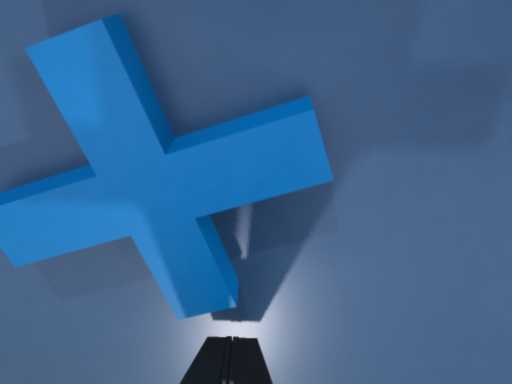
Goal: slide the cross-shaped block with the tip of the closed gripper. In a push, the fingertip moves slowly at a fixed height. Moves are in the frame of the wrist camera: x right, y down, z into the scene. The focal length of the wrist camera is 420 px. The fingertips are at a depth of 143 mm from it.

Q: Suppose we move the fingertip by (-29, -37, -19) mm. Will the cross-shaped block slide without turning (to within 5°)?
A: No.

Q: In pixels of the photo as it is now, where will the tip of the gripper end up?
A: (132, 245)

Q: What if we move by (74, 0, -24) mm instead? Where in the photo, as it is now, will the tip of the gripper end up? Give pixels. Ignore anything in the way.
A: (486, 376)
